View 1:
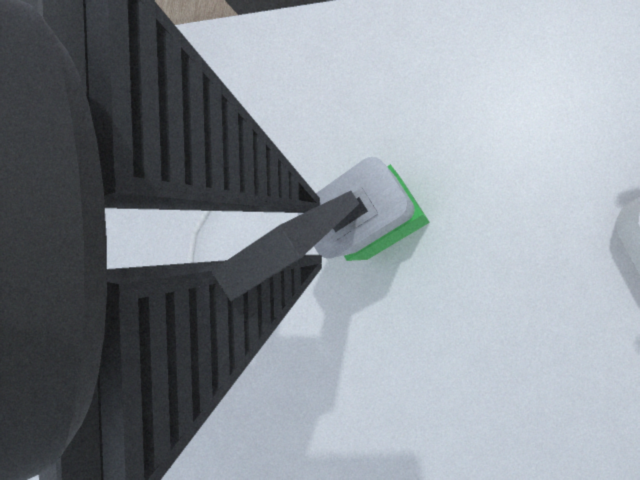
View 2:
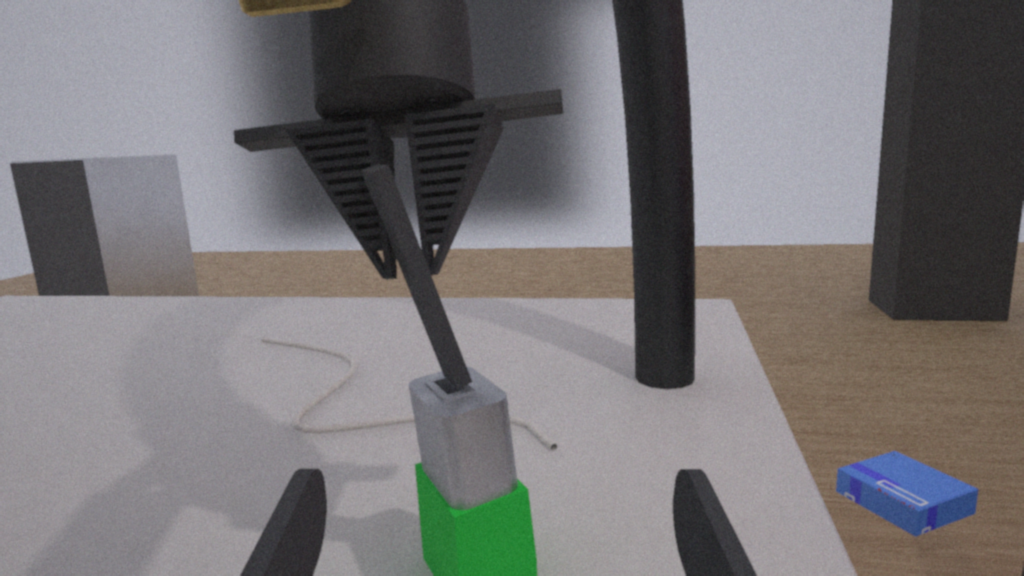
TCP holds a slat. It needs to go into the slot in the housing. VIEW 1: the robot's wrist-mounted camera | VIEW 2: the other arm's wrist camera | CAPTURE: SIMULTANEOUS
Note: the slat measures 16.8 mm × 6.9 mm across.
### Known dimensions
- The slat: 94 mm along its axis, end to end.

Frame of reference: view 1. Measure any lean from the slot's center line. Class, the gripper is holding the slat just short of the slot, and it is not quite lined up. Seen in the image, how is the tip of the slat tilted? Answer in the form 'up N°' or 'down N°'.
up 8.7°

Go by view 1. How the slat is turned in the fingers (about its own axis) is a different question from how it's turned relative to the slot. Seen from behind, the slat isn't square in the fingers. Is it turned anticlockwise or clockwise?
anticlockwise

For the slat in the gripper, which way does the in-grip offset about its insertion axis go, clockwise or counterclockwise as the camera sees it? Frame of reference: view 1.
counterclockwise

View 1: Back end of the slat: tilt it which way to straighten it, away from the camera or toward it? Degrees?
Away from the camera, 9.2°

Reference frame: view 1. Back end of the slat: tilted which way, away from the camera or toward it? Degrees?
Toward the camera, 9.2°

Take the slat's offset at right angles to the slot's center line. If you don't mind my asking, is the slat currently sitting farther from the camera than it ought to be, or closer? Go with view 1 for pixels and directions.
farther

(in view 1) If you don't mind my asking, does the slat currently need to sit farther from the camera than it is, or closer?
closer

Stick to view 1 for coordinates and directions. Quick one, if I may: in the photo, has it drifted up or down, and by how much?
Up, 3 mm
